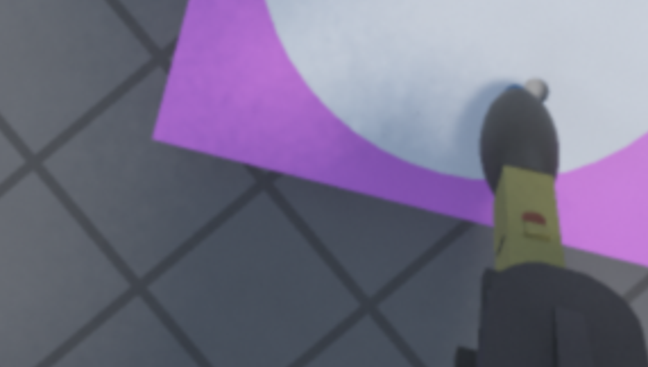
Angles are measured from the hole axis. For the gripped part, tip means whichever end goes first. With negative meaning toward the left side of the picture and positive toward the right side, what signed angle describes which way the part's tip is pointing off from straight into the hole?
-2°
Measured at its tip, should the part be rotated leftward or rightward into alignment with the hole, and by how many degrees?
Rightward, 2°
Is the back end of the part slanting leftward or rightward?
It slants rightward.
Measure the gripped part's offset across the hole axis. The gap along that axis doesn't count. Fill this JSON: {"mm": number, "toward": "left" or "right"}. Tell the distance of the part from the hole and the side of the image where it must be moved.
{"mm": 3.0, "toward": "right"}
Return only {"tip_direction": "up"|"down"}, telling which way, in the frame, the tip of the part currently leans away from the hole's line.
{"tip_direction": "up"}
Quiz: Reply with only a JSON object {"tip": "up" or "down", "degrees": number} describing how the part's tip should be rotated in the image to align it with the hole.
{"tip": "down", "degrees": 19}
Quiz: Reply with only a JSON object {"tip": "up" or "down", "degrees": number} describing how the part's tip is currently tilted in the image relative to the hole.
{"tip": "up", "degrees": 19}
